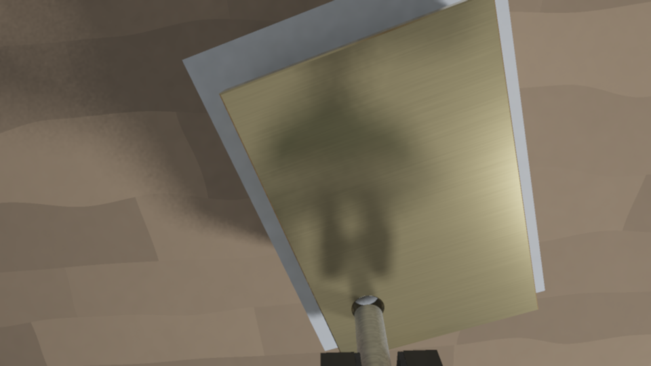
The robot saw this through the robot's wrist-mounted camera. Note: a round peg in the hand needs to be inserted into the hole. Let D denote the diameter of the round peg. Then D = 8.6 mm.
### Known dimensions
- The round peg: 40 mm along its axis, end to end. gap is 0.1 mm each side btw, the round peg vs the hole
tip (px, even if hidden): (368, 312)
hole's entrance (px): (367, 308)
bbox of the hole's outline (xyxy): [353, 297, 382, 319]
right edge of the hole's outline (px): (382, 306)
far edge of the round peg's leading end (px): (369, 319)
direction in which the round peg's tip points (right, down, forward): [0.02, -0.41, 0.91]
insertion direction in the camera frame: [-0.02, -0.40, 0.91]
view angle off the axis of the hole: 44°

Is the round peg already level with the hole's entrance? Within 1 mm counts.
yes
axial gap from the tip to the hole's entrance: 0.3 mm
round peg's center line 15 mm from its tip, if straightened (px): (375, 352)

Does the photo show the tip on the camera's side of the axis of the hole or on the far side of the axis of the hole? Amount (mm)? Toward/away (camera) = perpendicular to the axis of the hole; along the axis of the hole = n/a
far side, 1.3 mm

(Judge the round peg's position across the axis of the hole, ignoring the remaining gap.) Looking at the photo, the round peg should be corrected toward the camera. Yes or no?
Yes

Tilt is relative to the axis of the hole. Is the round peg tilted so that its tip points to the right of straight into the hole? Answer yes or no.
yes
